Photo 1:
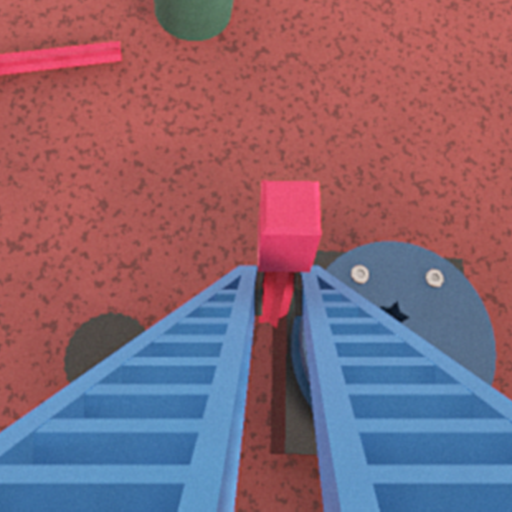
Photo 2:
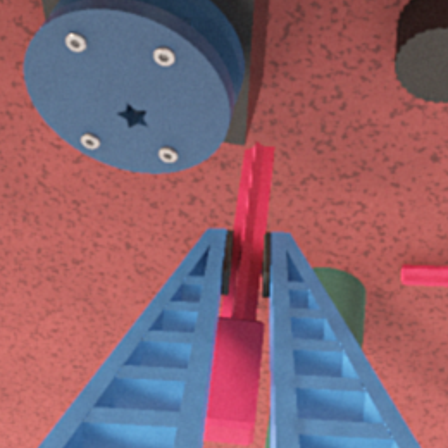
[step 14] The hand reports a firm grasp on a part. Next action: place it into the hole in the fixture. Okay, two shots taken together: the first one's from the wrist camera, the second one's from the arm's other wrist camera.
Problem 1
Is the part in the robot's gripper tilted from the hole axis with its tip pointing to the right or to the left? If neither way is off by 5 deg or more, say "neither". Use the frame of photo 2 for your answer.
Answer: left
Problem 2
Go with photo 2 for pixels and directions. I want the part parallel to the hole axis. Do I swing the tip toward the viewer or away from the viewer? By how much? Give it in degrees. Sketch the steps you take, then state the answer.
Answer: Tip at [261, 151]
50 mm back along its center line: [238, 329]
If it were straight, that would be at [219, 315]
The difference has a component of 8.3 px away from the viewer
At about 2.53 px/mm, that's 8.3 / 2.53 = 3.3 mm
Its tail end leans asin(3.3 / 50) = 4° that way, so its tip points toward the viewer
=> away, 4 deg
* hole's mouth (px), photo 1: [393, 316]
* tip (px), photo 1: [271, 313]
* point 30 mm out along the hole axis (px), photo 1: [428, 295]
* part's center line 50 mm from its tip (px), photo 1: [283, 248]
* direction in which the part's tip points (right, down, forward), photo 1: [-0.06, 0.53, 0.84]
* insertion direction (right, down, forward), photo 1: [-0.15, 0.45, 0.88]
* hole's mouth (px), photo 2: [133, 116]
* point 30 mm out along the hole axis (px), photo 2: [96, 197]
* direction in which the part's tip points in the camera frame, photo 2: [0.10, -0.74, 0.67]
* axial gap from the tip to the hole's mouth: 6.6 mm
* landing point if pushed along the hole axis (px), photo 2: [265, 134]
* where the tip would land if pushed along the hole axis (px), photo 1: [268, 318]
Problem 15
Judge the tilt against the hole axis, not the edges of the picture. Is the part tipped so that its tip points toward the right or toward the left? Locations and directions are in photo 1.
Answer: Its tip points toward the right.
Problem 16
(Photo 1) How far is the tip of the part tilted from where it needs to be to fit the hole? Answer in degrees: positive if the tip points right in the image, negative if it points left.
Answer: +5°
